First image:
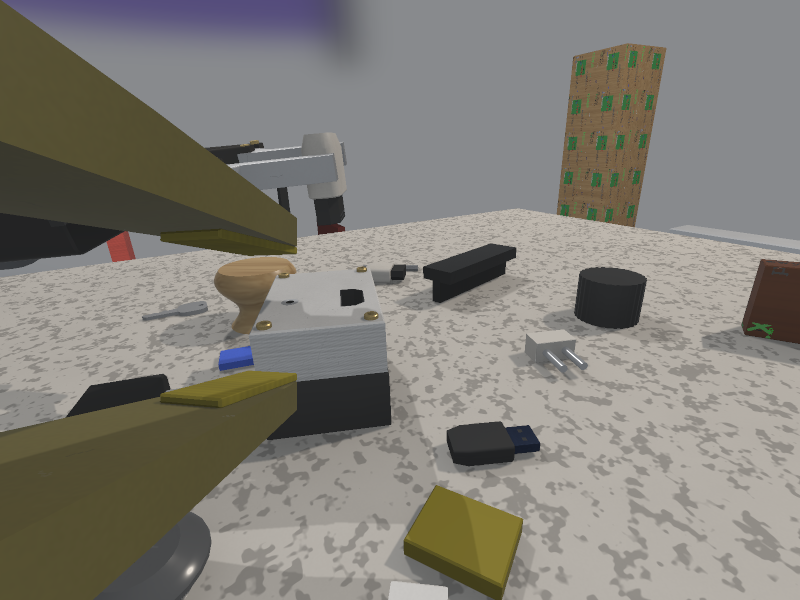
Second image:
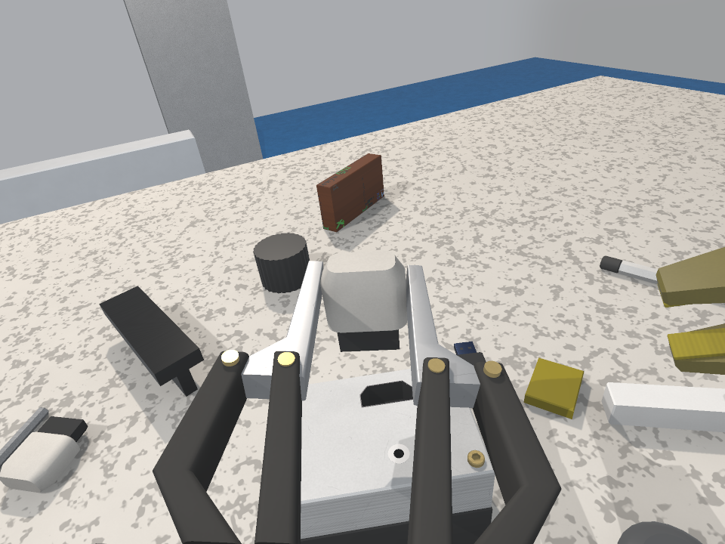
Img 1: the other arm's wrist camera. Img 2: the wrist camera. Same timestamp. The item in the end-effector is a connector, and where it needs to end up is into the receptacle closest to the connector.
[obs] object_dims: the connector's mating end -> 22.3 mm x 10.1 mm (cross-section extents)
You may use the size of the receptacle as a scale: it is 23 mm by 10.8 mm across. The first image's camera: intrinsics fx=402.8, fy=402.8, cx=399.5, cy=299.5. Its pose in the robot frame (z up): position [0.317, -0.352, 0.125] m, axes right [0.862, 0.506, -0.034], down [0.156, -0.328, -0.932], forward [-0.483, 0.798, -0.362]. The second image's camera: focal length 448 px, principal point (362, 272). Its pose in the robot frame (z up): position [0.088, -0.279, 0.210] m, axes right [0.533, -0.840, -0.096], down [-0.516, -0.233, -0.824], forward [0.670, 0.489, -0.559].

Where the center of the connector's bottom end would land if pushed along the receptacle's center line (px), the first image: (339, 294)
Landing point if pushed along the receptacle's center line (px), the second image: (377, 405)
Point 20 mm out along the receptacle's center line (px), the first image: (348, 258)
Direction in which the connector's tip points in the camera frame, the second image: [0.09, 0.79, 0.60]

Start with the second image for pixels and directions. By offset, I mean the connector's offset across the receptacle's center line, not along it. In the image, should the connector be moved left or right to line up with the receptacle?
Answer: Right
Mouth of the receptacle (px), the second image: (386, 393)

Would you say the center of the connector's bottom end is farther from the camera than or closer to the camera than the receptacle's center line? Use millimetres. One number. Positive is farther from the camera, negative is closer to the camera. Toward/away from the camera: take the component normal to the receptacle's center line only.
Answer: -6.3

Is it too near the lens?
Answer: Yes
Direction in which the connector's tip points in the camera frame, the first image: [0.08, 0.93, 0.37]

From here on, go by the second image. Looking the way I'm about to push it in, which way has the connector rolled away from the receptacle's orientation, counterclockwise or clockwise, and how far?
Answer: Clockwise, 8.3°.

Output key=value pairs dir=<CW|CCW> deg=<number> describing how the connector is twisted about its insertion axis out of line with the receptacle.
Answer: dir=CW deg=8.3
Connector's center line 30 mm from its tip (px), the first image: (322, 153)
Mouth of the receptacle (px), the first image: (352, 296)
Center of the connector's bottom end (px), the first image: (332, 220)
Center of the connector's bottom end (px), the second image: (370, 341)
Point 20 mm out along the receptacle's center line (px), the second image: (383, 360)
